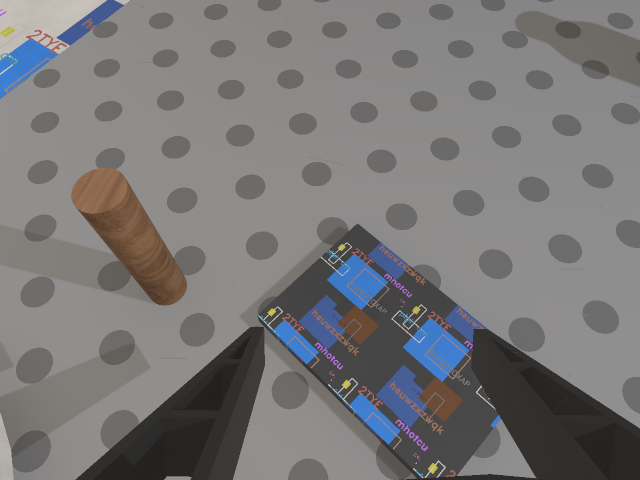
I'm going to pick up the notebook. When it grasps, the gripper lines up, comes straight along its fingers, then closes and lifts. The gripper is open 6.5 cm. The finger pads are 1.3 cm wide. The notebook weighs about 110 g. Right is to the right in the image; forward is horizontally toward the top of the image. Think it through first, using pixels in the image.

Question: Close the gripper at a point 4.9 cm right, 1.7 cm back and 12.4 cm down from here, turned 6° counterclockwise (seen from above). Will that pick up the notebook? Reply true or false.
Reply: Open fingertips: (386, 456) and (512, 445)
Their height above the table: 1.1 cm
Way in: clear.
The fingers overlap it by 0.5 cm from their tips.
They meet a corner or a slope.
That's too steep for friction to hold.
Answer: false
